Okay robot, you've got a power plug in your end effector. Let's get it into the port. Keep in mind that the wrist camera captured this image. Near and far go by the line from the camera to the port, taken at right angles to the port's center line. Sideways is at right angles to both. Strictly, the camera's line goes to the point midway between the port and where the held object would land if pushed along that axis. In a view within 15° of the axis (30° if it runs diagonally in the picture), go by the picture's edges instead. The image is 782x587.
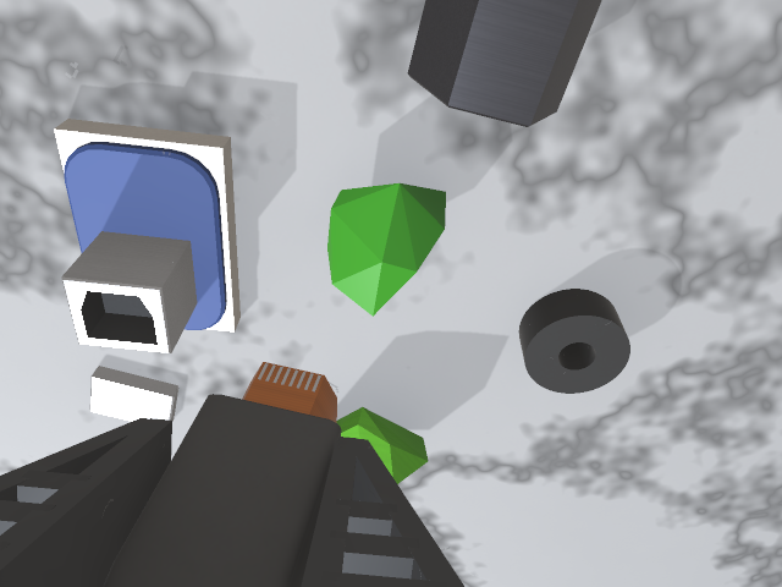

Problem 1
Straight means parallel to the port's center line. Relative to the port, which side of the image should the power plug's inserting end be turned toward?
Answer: Left
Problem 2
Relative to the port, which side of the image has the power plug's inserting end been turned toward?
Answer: Right
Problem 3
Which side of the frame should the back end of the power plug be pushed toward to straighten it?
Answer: Right
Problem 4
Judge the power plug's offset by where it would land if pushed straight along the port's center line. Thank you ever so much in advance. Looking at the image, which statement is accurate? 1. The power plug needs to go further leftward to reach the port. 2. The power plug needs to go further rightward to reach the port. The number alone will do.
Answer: 1
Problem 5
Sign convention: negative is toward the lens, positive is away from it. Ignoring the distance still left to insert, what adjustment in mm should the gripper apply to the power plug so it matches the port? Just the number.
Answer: 25.4
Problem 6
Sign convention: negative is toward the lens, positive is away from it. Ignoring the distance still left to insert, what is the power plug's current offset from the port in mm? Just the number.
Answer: -25.4
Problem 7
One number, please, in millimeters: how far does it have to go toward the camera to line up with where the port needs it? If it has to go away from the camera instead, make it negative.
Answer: -25.4 mm
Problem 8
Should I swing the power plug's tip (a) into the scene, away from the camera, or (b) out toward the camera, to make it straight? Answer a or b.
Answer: a
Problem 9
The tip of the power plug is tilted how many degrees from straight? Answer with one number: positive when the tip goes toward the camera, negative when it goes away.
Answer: +9.5°
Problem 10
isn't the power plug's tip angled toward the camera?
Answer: yes
